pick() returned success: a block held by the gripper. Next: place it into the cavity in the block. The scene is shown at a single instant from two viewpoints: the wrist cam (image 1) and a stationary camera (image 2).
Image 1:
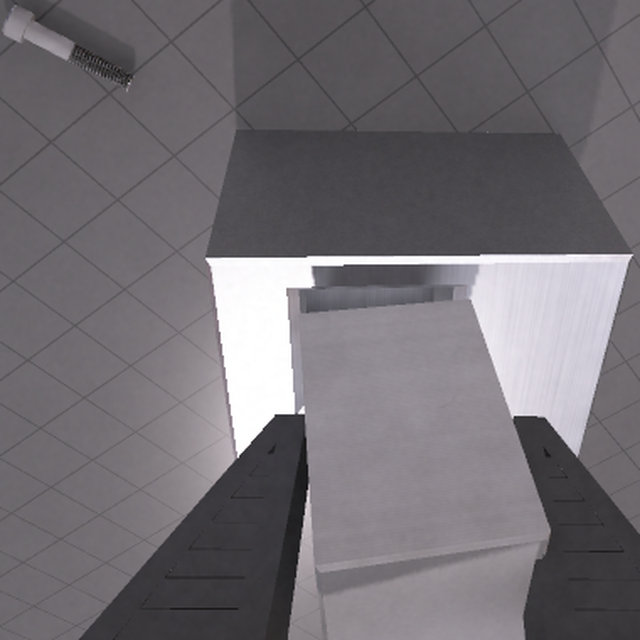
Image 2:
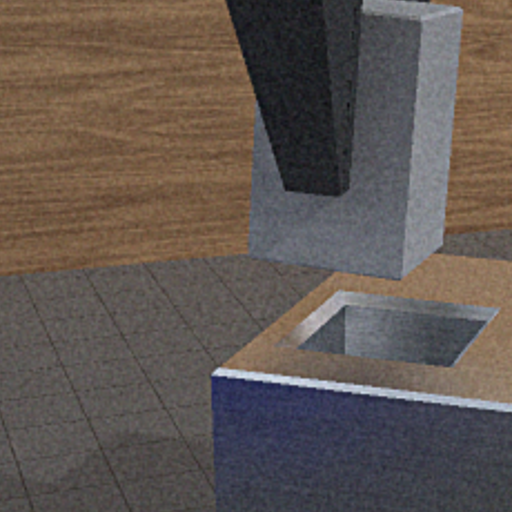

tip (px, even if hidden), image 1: (386, 365)
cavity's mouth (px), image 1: (376, 354)
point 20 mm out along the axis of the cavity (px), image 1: (383, 434)
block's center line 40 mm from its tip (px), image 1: (428, 589)
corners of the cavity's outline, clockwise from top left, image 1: (298, 296), (455, 293), (444, 404), (305, 410)
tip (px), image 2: (348, 253)
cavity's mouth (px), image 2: (392, 326)
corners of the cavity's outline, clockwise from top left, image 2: (289, 343), (345, 294), (487, 310), (444, 362)
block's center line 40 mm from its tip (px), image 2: (365, 21)
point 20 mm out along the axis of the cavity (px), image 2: (392, 216)
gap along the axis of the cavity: 12.3 mm
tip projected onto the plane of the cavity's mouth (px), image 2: (349, 320)
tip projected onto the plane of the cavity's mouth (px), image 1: (381, 319)
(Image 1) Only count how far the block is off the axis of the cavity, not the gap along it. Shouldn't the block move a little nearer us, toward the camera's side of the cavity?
No
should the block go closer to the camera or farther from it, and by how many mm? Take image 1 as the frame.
farther from the camera, 8.1 mm
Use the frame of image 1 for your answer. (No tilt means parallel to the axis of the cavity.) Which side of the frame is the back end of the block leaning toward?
Right
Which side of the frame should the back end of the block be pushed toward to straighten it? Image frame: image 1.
Left
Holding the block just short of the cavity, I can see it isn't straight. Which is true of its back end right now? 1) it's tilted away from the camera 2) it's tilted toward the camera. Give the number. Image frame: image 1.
1
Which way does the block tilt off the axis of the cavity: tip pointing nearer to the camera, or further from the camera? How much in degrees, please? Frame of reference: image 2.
nearer, 3°
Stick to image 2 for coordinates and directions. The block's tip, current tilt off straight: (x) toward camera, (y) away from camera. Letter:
x
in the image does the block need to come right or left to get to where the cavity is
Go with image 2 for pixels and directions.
right
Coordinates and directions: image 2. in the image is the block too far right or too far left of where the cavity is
too far left
